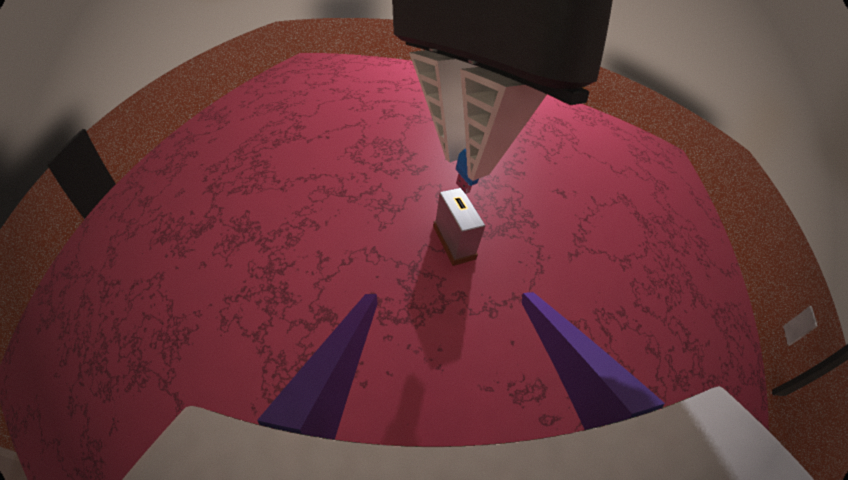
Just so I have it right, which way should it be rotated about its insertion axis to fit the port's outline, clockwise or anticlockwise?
Clockwise
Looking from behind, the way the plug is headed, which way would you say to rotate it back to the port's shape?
Clockwise.
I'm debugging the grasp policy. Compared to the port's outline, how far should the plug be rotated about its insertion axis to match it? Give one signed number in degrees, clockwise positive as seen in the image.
11°
